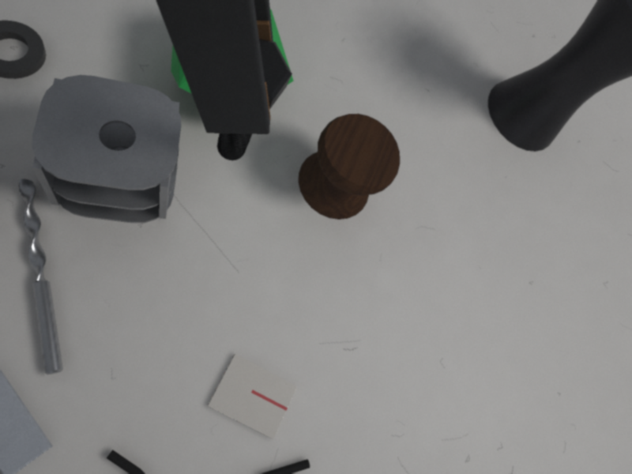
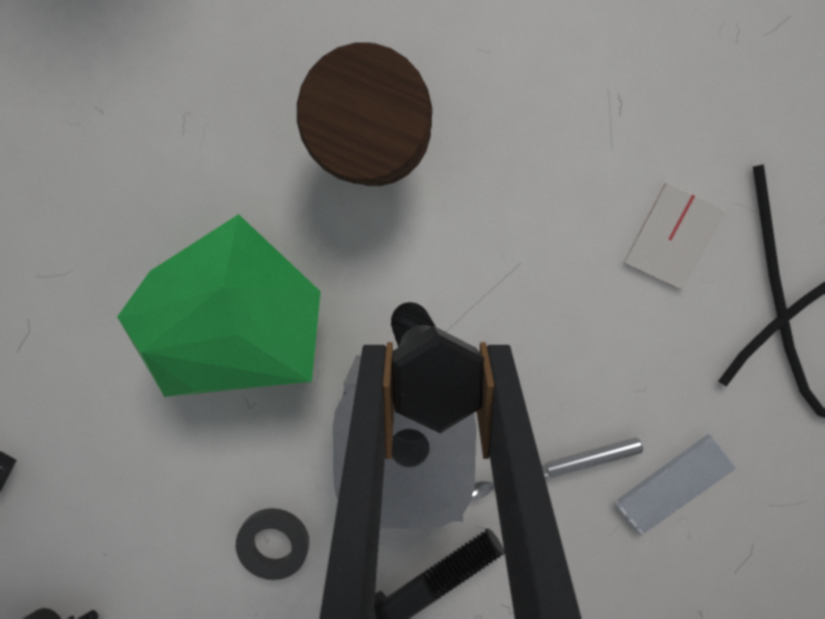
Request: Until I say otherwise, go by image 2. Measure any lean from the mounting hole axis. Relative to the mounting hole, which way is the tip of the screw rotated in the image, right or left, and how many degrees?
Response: Left, 7.5 degrees
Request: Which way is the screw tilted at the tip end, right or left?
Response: Left
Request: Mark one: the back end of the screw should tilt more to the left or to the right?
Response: left
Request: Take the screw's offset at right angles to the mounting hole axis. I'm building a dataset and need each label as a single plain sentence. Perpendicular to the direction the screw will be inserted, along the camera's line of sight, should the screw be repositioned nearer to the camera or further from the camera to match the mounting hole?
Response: It should be repositioned further from the camera.
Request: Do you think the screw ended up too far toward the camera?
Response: Yes
